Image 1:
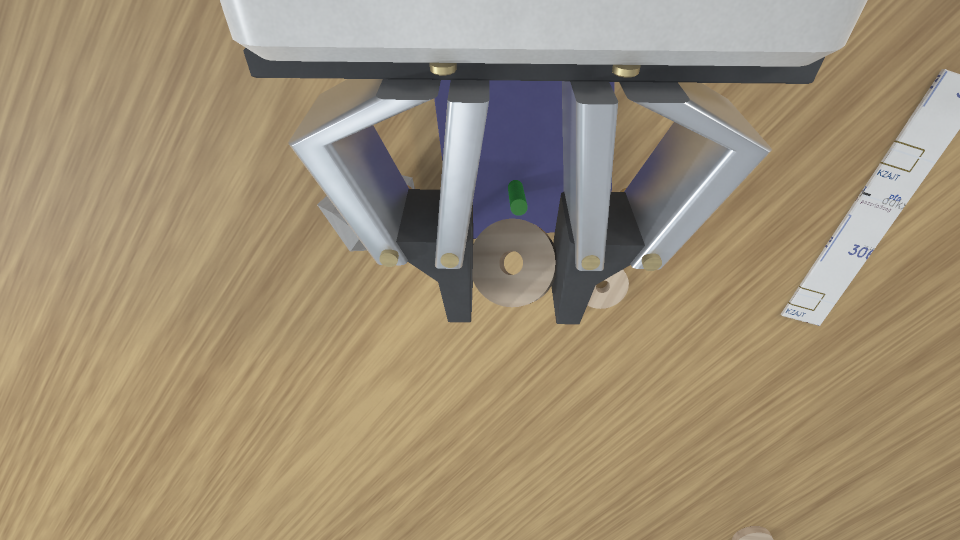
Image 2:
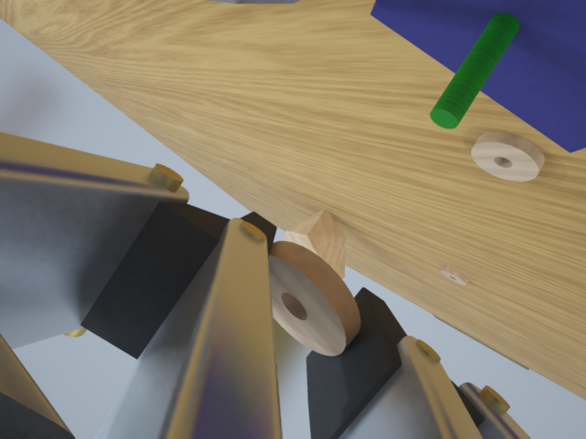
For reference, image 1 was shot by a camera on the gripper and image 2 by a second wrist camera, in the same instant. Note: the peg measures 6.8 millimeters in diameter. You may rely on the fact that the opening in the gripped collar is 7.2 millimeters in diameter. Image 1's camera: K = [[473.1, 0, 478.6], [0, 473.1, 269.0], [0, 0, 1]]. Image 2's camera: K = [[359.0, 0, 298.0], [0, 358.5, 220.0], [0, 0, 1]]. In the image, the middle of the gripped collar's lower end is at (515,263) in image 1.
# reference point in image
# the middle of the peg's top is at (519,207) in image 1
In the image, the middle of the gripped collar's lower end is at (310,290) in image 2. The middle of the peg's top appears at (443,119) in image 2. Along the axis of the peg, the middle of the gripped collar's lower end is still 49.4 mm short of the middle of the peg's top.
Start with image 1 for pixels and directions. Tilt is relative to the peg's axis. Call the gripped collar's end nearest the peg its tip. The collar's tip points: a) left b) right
b
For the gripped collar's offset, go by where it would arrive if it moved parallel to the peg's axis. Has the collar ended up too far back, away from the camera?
Yes
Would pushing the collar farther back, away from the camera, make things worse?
Yes
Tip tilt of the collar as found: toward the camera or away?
As found, the tip is tilted 28° away from the camera.
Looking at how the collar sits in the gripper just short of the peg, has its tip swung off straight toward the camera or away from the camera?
Its tip has swung 28° away from the camera.
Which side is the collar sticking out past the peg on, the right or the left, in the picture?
left
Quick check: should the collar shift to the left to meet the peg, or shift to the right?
It should shift to the right.
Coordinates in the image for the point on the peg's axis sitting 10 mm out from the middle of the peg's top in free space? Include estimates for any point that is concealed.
(520,215)
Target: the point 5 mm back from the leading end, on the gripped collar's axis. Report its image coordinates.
(511,262)
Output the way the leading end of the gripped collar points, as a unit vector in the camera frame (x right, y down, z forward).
[0.32, 0.00, 0.95]
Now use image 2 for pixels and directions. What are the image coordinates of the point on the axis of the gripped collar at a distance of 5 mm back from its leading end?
(294,305)
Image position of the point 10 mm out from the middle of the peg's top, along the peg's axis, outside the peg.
(421,153)
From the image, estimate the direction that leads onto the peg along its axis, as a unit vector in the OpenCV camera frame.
[0.56, -0.82, 0.13]
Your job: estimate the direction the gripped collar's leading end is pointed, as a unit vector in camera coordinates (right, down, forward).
[0.66, -0.52, 0.55]
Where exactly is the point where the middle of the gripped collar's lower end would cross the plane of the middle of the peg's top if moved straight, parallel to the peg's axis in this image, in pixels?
(427,110)
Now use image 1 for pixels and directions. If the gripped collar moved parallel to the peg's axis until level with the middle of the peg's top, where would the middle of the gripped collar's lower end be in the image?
(509,210)
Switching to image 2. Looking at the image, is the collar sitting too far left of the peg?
Yes
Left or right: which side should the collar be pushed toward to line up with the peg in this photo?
right
